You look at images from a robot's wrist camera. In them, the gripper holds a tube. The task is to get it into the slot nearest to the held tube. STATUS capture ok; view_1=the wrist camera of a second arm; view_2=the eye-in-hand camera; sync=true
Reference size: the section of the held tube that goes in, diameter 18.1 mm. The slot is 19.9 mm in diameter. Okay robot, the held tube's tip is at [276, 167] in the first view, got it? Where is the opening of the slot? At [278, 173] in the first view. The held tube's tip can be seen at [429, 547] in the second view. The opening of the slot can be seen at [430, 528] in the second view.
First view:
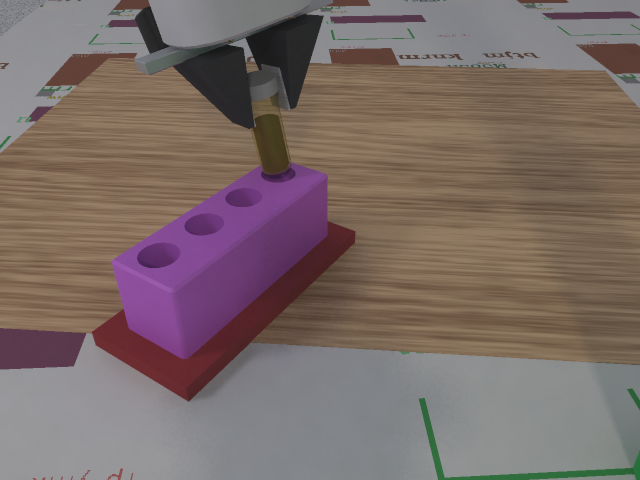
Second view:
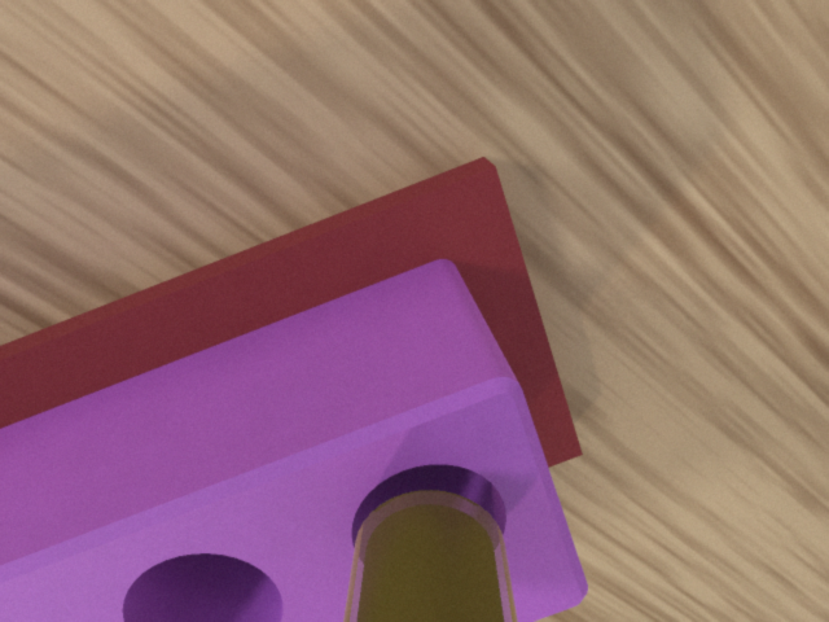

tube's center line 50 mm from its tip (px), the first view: [257, 85]
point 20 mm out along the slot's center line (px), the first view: [276, 142]
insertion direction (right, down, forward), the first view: [0.00, 0.82, 0.58]
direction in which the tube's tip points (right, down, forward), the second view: [0.02, -0.35, 0.94]
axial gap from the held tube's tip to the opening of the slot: 4.0 mm
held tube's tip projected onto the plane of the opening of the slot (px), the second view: [425, 524]
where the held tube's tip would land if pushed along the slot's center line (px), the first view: [276, 173]
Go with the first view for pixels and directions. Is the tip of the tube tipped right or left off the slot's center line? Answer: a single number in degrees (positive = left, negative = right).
-9
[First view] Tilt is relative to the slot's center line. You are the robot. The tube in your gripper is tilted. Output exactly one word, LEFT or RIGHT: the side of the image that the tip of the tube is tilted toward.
RIGHT
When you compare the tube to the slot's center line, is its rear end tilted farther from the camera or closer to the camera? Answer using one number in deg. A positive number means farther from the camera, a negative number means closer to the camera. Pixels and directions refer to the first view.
-1
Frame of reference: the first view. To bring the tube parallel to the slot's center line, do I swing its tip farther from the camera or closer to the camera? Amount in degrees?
closer, 1°
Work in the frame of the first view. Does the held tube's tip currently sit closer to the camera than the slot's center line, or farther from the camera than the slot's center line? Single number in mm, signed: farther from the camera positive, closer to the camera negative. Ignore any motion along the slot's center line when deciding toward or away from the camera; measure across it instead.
0.2
